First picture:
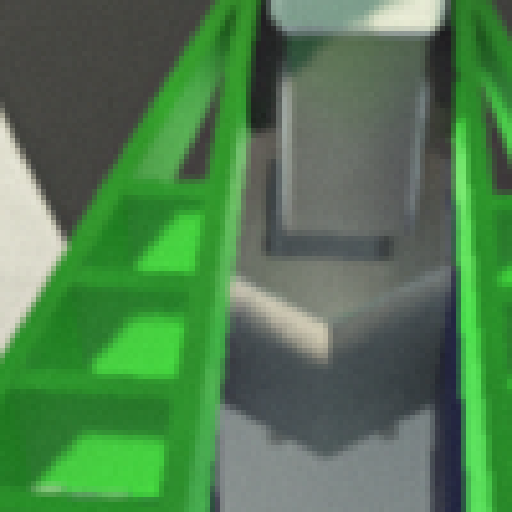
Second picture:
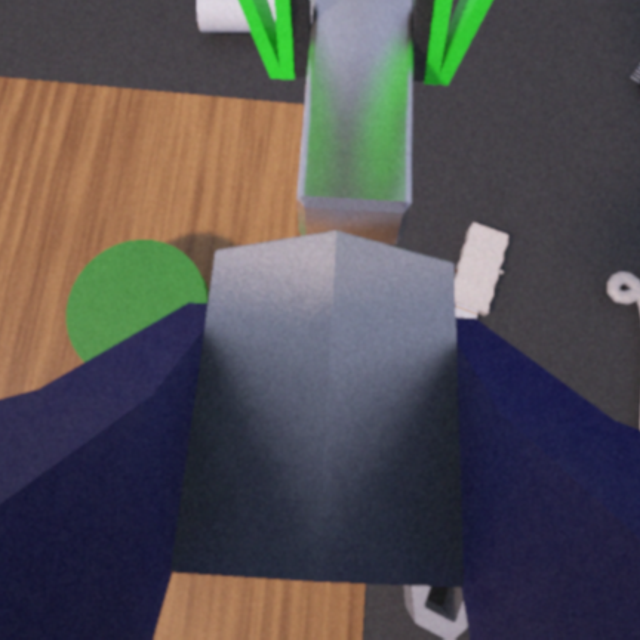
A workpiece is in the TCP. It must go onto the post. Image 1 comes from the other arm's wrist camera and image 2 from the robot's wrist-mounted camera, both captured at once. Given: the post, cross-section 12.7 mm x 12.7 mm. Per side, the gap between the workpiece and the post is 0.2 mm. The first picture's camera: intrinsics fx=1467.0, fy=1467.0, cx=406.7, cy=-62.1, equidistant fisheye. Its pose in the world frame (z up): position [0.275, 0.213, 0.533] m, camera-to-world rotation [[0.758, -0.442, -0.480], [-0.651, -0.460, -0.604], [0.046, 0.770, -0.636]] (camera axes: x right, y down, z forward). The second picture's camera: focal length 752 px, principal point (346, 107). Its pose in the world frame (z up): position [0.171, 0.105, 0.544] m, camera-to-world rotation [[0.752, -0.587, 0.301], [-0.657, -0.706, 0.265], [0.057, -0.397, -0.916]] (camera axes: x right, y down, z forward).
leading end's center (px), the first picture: (329, 208)
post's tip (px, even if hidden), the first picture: (347, 186)
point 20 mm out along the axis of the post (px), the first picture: (343, 289)
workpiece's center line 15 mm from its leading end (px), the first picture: (327, 287)
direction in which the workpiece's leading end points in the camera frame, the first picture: [0.05, -0.74, -0.68]
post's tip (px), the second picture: (352, 227)
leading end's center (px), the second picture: (333, 277)
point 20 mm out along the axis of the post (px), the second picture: (343, 412)
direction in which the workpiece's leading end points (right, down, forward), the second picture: [0.04, -0.85, 0.52]
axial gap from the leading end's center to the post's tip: 5.6 mm
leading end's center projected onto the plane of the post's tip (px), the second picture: (336, 229)
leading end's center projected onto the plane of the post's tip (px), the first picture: (330, 176)

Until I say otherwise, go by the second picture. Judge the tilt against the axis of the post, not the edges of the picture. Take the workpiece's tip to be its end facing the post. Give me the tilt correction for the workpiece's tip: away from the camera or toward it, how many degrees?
Toward the camera, 2°

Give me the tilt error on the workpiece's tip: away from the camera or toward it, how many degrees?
Away from the camera, 2°

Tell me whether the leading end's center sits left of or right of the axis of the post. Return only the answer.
left

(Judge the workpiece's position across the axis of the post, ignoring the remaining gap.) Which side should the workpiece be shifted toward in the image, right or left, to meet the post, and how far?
Right, 1.8 mm

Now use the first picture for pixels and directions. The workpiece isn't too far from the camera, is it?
Yes, it is.
